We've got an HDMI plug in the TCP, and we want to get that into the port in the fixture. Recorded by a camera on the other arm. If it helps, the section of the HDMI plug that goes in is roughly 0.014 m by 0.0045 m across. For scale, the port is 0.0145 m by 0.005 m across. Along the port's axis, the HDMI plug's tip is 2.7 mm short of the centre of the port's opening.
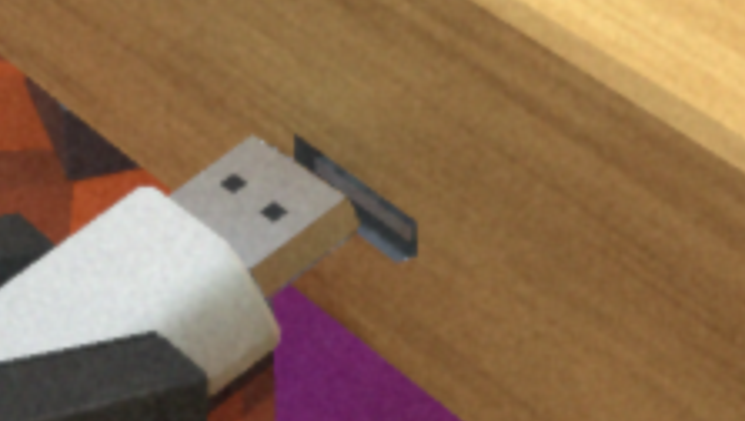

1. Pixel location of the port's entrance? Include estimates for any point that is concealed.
[354, 203]

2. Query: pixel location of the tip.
[312, 186]

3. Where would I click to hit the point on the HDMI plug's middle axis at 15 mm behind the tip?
[146, 310]

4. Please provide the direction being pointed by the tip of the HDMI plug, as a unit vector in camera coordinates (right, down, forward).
[0.77, -0.56, 0.32]

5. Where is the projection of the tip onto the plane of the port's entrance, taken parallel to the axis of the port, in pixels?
[341, 172]

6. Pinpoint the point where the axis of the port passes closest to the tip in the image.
[324, 217]

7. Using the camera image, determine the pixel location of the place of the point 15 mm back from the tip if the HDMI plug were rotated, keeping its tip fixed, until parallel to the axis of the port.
[141, 266]

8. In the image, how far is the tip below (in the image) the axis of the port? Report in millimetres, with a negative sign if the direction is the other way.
-2.4

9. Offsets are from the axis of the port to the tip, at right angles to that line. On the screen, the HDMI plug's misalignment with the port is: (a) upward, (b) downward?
(a) upward

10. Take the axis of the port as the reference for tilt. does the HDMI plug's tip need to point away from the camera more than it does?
yes

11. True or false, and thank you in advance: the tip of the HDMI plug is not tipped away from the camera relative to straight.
True

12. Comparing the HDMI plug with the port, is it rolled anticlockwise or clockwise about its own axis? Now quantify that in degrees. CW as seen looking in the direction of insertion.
Anticlockwise, 13°

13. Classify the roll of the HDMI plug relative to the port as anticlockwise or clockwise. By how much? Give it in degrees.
Anticlockwise, 13°
